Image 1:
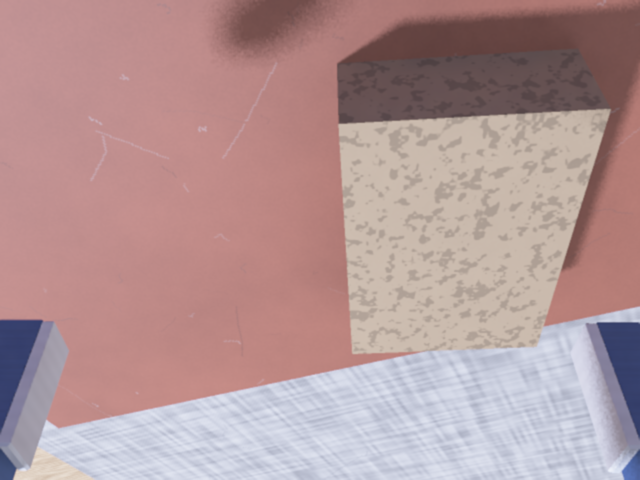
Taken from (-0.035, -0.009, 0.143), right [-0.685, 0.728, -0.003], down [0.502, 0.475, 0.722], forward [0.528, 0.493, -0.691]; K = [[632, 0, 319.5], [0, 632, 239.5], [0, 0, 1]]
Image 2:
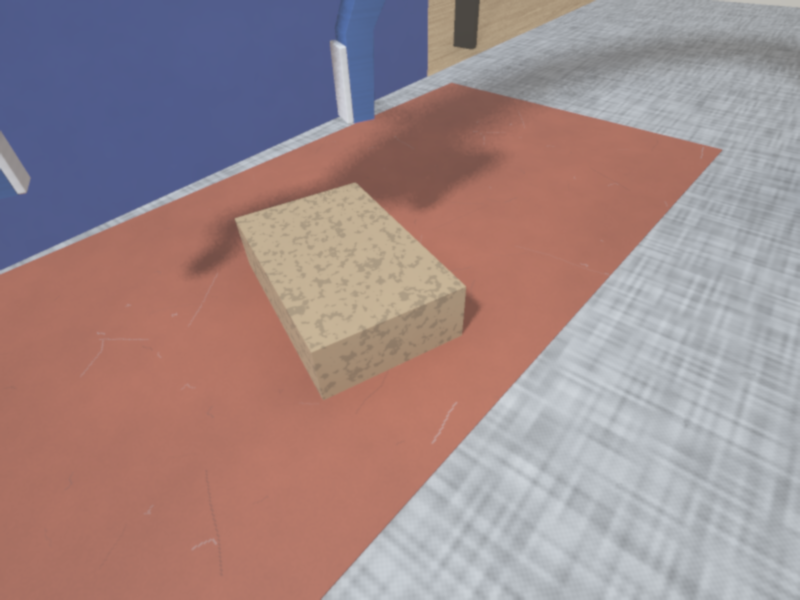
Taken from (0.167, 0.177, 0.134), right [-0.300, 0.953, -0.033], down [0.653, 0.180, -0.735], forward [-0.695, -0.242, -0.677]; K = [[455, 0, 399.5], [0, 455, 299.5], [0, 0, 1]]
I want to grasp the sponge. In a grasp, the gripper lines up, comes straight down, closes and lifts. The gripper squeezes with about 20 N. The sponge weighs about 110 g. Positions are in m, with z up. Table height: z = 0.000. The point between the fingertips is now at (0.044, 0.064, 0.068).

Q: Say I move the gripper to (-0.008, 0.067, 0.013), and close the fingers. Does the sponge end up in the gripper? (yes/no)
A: no

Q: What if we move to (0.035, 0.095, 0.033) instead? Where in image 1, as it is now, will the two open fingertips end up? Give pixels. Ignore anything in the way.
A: (227, 257) and (632, 258)

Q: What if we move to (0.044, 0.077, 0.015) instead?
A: (163, 196) and (549, 197)

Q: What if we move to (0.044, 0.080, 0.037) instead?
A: (155, 259) and (575, 260)

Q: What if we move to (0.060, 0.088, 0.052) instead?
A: (137, 349) and (549, 351)

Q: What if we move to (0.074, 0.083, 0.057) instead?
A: (87, 380) and (497, 382)
